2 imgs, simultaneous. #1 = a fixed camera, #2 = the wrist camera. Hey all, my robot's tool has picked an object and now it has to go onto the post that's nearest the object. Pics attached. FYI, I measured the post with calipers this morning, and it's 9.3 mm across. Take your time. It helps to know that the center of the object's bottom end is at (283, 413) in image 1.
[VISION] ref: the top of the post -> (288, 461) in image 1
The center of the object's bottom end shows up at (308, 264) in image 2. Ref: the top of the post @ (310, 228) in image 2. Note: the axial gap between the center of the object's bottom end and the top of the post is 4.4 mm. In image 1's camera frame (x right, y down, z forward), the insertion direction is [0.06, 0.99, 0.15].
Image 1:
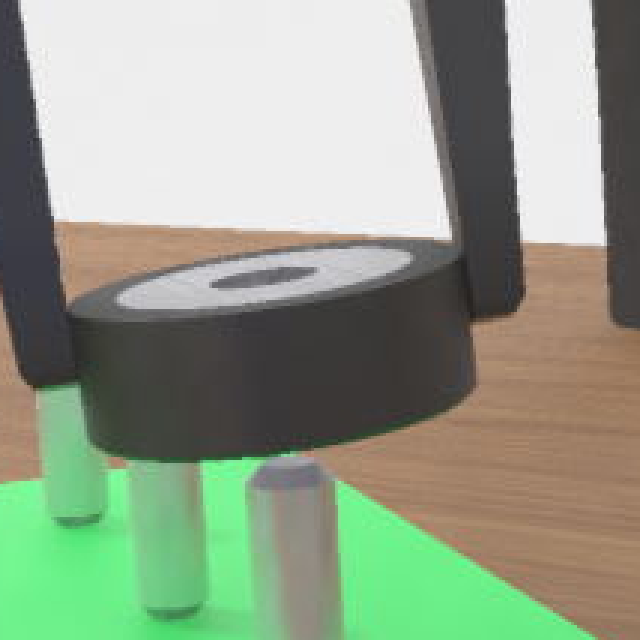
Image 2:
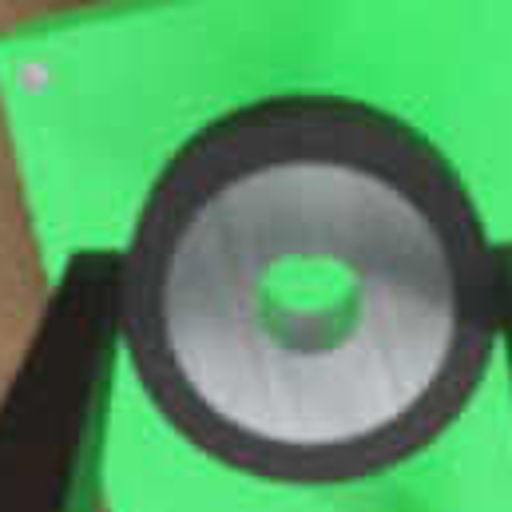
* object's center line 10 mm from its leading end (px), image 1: (269, 318)
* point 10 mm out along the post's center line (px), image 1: (282, 364)
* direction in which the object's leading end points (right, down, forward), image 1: [0.14, 0.98, 0.16]
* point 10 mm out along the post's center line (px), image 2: (303, 253)
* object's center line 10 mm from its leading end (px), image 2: (308, 292)
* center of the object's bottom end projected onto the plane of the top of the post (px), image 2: (310, 253)
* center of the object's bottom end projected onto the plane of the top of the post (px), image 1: (286, 455)
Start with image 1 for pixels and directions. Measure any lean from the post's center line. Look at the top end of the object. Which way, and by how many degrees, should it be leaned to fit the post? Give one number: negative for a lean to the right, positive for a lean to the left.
-5°
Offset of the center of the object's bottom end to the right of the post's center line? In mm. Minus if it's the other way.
-0.3
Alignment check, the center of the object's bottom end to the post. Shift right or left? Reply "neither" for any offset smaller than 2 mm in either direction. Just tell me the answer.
neither
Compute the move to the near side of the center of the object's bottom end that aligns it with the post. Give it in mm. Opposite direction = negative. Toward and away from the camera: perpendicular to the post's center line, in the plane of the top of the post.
3.0
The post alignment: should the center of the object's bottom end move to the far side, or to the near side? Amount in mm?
3.0 mm to the near side
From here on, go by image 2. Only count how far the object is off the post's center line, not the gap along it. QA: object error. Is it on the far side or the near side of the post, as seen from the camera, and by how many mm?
Far side, 2.9 mm
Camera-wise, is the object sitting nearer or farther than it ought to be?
farther
